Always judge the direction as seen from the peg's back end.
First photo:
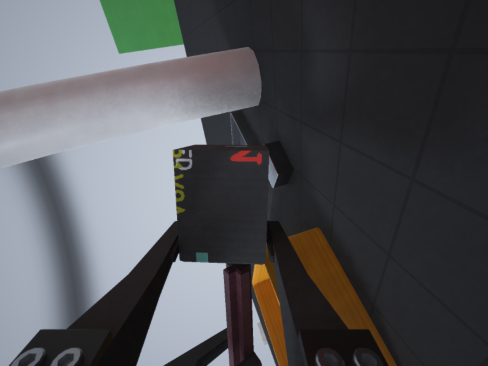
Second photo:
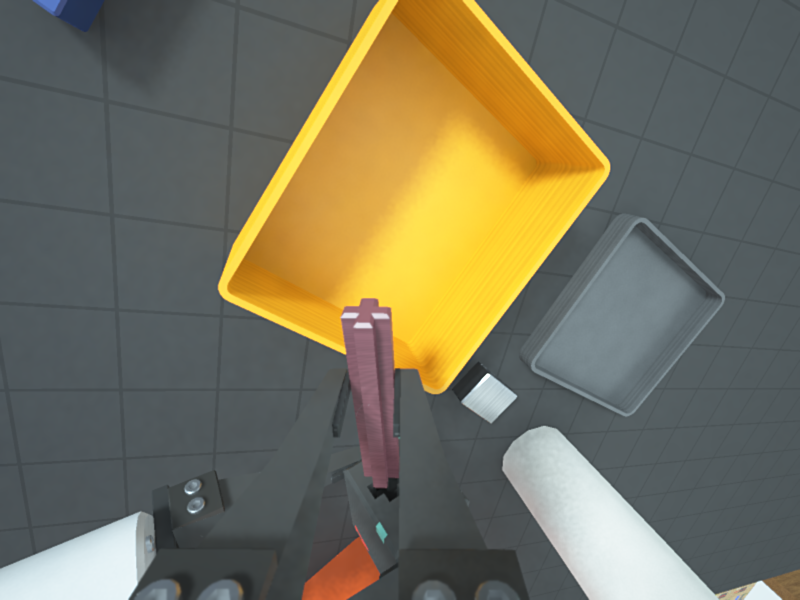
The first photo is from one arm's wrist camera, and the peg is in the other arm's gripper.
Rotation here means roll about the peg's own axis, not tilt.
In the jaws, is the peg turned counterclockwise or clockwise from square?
Clockwise
